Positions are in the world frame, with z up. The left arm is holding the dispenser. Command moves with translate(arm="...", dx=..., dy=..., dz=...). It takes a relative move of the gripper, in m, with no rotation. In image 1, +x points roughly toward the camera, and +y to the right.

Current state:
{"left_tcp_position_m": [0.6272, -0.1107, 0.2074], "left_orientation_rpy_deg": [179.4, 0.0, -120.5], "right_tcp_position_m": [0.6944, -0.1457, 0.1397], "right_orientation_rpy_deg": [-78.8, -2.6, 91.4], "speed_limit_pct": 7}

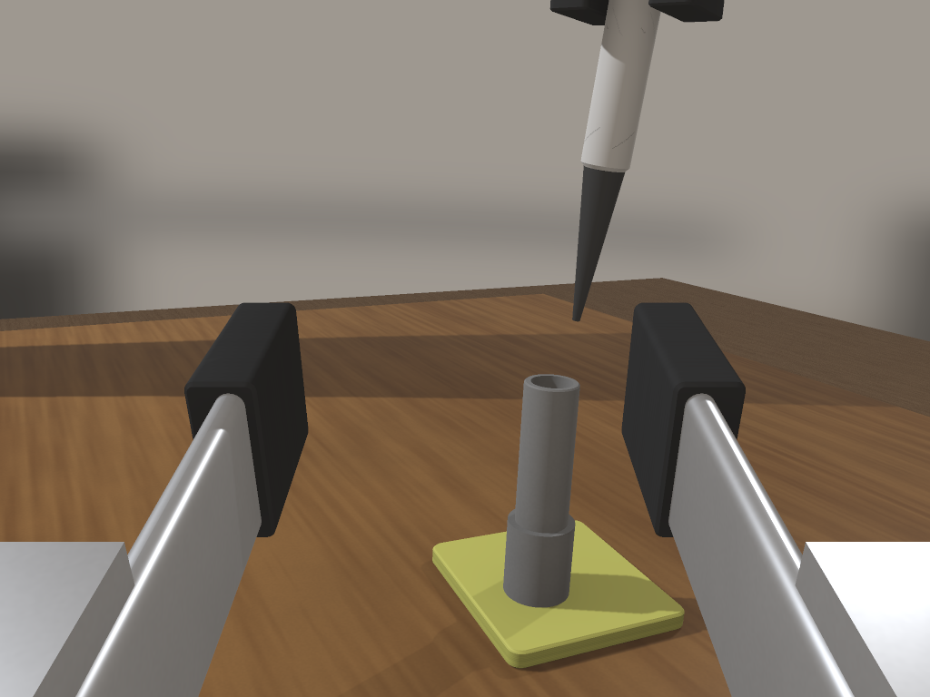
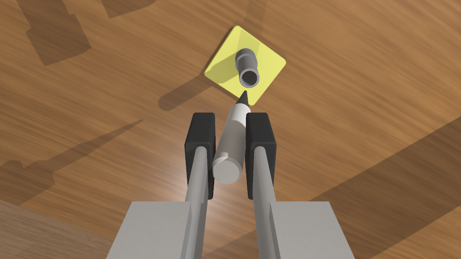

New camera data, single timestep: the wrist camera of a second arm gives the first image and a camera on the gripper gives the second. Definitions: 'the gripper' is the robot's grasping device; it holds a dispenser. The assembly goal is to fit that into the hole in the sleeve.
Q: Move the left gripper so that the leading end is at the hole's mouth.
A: translate(arm="left", dx=0.0019, dy=-0.0053, dz=-0.0168)

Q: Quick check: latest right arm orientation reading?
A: [-78.8, -2.6, 91.4]

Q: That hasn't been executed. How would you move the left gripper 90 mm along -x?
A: translate(arm="left", dx=-0.0900, dy=0.0000, dz=0.0000)
